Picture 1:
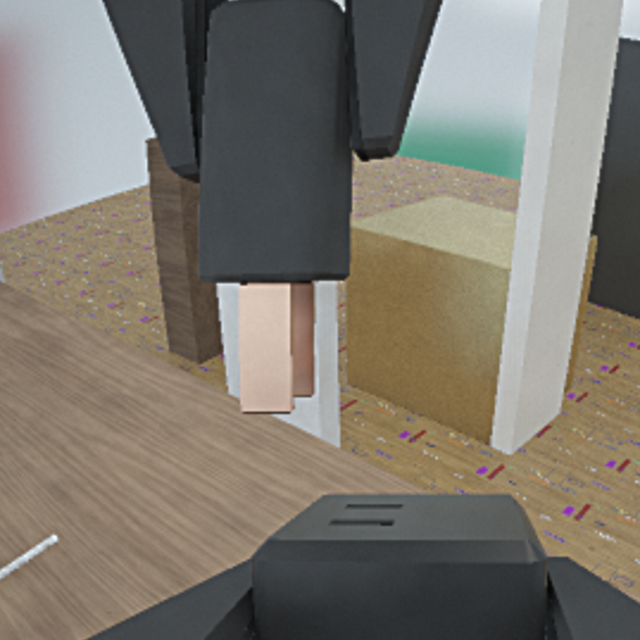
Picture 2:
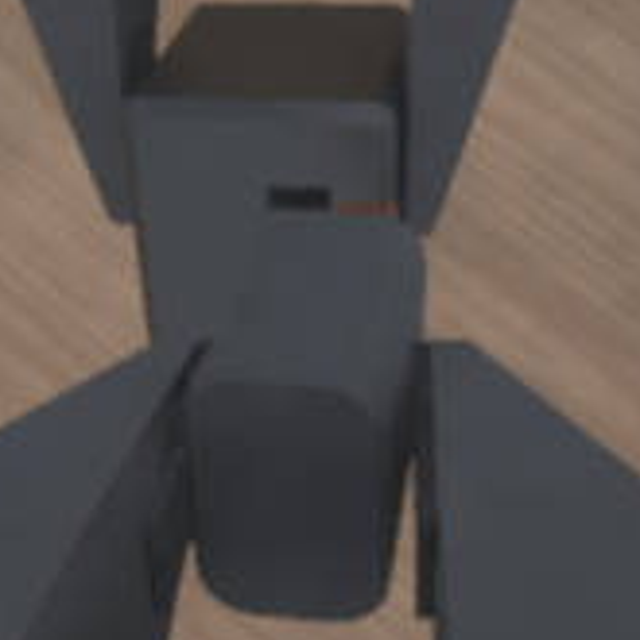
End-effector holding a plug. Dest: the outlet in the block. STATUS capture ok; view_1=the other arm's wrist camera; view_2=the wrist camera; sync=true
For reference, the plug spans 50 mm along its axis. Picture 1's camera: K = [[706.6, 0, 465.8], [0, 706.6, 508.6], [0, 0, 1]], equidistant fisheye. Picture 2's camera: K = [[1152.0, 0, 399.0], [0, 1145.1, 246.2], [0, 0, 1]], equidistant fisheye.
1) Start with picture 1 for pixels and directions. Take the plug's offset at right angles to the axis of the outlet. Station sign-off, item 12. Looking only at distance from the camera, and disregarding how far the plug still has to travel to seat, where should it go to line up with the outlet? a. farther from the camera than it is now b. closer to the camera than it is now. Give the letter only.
a
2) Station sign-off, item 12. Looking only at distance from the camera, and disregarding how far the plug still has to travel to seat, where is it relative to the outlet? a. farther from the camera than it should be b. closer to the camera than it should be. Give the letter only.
b
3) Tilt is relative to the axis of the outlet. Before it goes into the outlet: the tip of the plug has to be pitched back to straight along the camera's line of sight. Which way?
Toward the lens
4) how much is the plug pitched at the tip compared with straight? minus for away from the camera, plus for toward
-8°
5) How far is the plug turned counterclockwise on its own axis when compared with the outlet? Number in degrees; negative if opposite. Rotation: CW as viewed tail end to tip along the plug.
1
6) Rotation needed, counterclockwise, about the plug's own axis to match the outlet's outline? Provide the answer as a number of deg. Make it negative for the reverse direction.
-1
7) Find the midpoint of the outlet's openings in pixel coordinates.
[368, 513]
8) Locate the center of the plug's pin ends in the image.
[280, 404]
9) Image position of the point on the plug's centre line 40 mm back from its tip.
[285, 95]
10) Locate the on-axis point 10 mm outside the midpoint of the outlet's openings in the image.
[367, 442]
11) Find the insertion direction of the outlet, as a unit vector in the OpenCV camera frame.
[0.00, 0.99, 0.17]
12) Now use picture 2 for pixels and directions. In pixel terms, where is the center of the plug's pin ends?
[367, 259]
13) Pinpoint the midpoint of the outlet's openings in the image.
[300, 242]
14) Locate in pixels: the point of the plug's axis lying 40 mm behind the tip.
[307, 443]
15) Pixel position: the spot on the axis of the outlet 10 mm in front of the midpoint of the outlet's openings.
[288, 283]
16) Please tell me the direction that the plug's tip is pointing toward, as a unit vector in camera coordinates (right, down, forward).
[0.10, -0.37, 0.92]
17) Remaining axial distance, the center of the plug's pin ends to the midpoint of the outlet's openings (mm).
15.5 mm
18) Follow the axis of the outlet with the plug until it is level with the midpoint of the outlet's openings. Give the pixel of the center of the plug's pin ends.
[378, 196]
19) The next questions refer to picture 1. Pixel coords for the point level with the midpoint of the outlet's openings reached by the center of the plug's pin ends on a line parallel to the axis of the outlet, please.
[284, 523]
